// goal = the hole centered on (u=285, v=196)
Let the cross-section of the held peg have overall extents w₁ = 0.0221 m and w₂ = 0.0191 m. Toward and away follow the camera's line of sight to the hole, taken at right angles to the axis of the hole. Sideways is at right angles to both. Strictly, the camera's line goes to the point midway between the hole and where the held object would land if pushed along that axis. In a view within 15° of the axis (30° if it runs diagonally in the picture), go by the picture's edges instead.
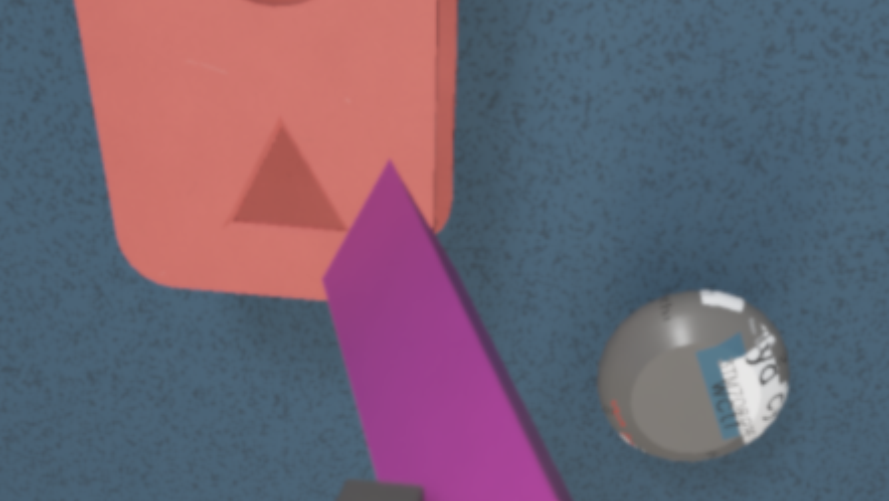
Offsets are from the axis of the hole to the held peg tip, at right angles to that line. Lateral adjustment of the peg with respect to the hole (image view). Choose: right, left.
Left
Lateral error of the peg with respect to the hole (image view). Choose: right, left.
Right
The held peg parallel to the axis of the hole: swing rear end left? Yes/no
yes
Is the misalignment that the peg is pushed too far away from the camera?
No
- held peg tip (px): (390, 237)
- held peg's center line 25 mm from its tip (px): (421, 312)
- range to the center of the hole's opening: 20.8 cm
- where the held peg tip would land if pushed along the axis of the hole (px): (421, 162)
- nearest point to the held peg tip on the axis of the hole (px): (232, 275)
